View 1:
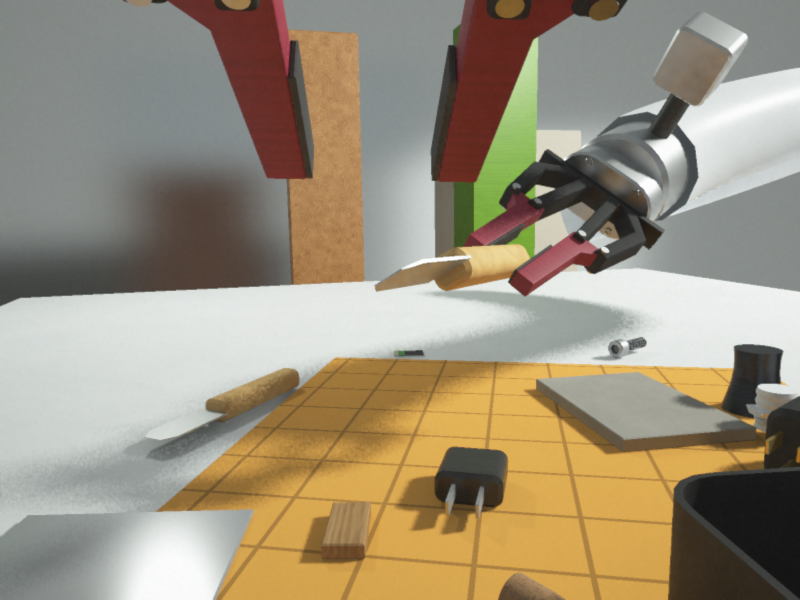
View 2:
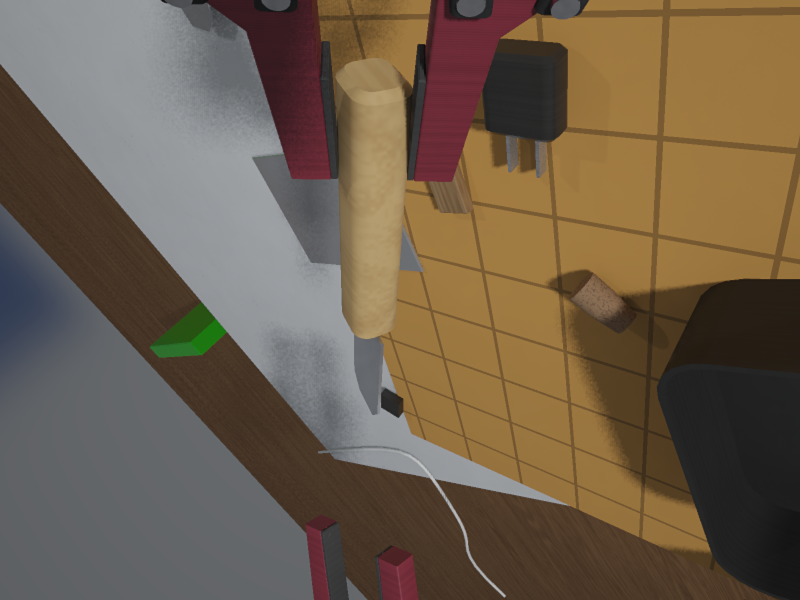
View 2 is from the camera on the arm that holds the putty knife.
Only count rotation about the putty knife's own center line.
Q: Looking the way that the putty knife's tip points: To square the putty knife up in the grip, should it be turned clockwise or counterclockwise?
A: clockwise
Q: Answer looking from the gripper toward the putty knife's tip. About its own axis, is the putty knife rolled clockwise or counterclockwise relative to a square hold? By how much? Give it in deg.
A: counterclockwise, 24°
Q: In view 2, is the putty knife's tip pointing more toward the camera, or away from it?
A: away
